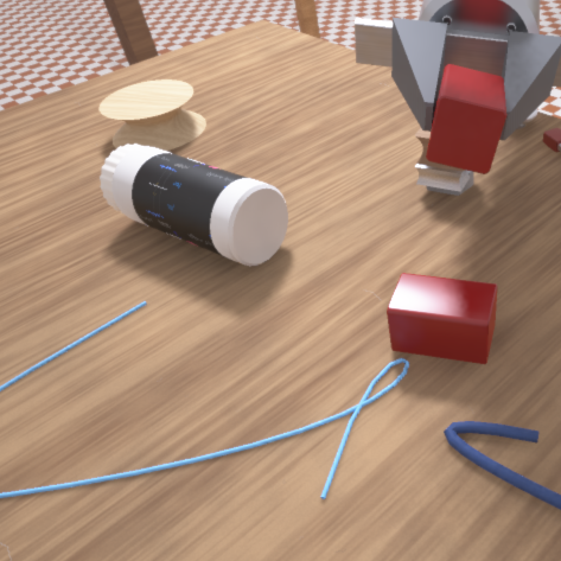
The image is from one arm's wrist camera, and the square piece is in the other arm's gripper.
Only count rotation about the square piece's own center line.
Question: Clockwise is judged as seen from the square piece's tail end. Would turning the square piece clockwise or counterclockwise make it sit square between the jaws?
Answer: Clockwise
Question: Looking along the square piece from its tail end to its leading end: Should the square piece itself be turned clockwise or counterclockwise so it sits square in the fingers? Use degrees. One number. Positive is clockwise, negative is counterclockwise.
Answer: +7
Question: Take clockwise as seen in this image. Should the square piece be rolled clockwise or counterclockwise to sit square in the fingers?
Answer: Counterclockwise
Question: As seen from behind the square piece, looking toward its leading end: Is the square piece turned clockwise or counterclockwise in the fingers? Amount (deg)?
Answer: Counterclockwise, 7°
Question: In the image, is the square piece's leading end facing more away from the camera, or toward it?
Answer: Toward
